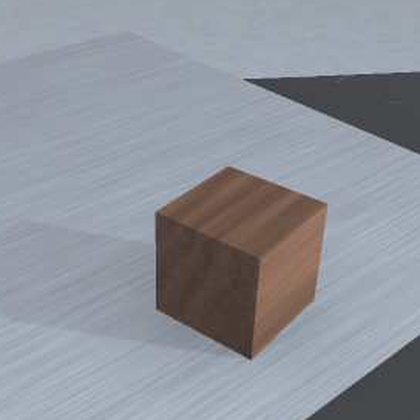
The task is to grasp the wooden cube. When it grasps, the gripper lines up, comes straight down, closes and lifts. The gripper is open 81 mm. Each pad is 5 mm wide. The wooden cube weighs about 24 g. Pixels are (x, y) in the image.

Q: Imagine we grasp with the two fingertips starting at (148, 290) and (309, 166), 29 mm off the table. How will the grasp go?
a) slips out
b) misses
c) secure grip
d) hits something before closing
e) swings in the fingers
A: c
